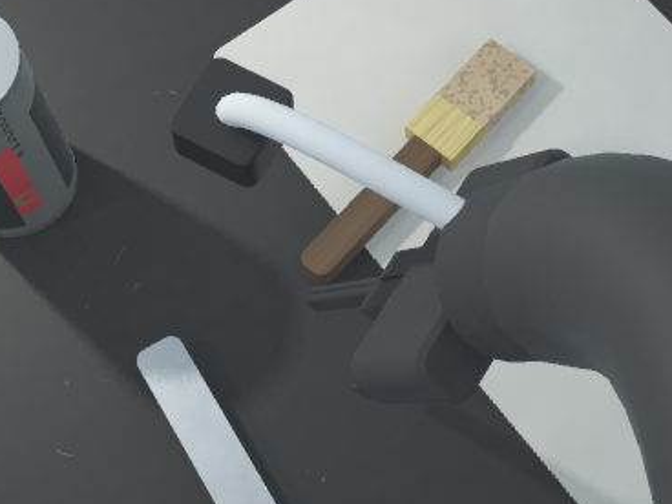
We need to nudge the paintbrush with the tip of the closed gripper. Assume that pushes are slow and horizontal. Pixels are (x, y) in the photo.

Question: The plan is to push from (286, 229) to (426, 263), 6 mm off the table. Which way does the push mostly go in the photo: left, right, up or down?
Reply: right

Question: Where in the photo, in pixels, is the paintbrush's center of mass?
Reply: (426, 150)

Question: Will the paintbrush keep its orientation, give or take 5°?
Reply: No
